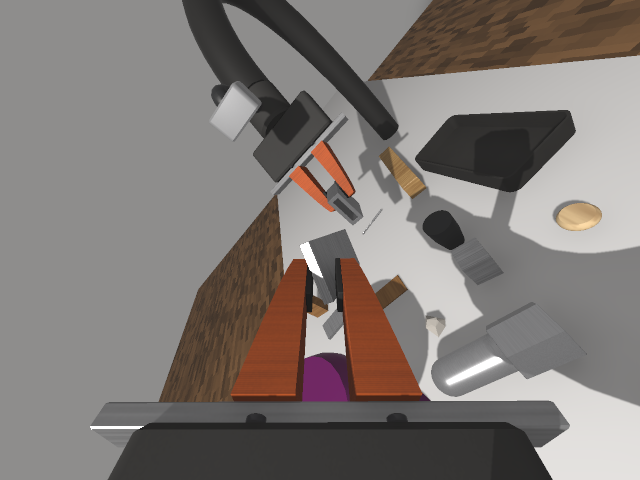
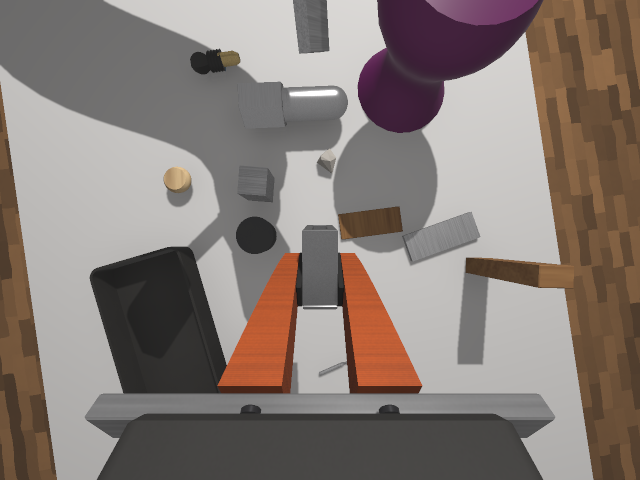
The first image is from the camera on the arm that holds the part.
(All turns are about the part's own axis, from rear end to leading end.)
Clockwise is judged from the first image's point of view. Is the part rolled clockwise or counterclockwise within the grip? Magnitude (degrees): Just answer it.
23° counterclockwise
